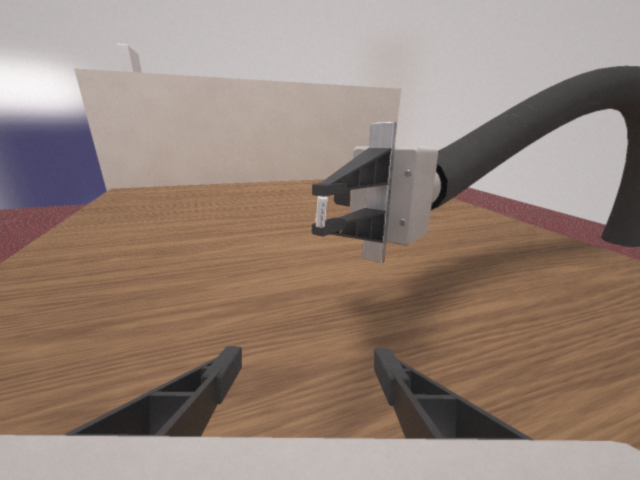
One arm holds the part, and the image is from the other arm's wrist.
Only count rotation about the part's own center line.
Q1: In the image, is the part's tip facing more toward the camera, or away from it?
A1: Toward

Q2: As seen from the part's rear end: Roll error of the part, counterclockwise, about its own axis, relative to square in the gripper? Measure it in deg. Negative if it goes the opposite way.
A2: 5
